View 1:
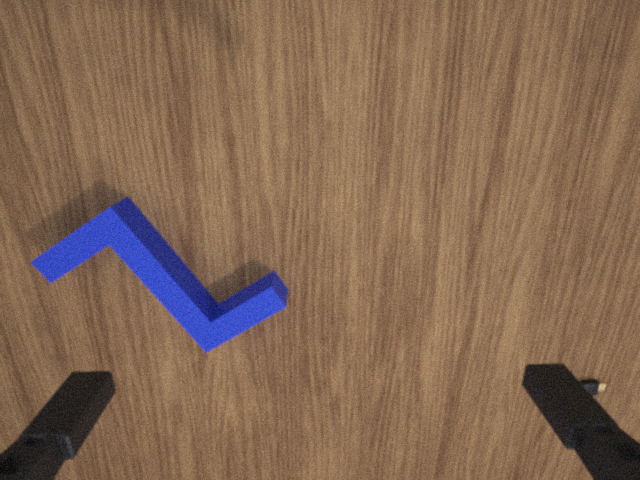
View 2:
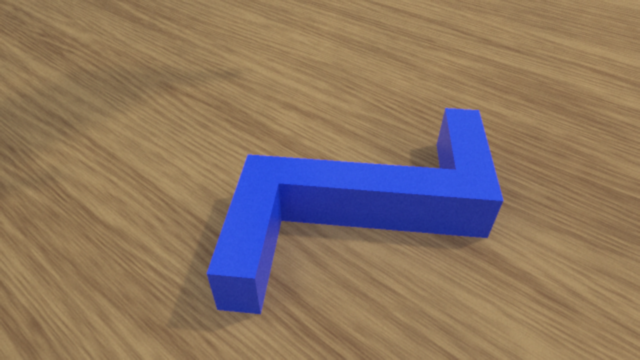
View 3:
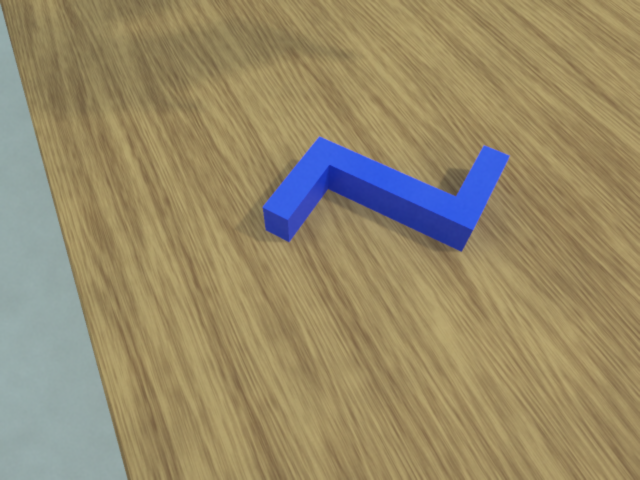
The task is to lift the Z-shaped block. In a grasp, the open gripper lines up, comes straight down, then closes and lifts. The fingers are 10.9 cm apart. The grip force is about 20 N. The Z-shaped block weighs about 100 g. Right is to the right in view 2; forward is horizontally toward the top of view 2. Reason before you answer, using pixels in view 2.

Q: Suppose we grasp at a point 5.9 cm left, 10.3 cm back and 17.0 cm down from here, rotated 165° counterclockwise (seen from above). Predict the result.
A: Open fingertips: (190, 213) and (370, 128)
Their height above the table: 1.9 cm
Way in: clear.
The fingers overlap it by 0.8 cm from their tips.
They meet a corner or a slope.
That's too steep for friction to hold.
Answer: It slips out as the fingers close.
